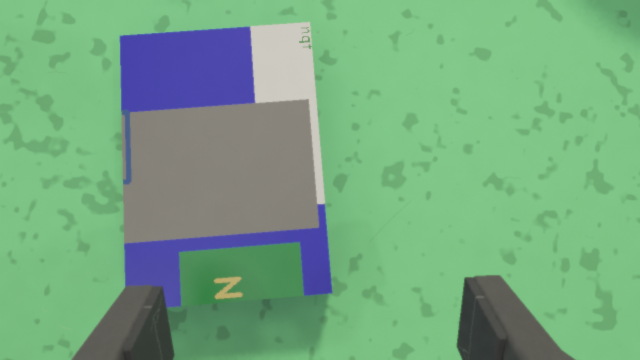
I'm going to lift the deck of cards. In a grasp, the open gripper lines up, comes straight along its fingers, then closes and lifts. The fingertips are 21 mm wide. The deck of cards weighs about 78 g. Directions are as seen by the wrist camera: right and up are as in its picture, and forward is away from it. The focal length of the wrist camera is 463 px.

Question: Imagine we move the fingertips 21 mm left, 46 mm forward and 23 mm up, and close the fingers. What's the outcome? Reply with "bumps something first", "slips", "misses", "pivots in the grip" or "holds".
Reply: bumps something first

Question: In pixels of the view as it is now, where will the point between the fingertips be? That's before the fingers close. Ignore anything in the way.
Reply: (256, 211)

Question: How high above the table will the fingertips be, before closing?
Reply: 3 mm
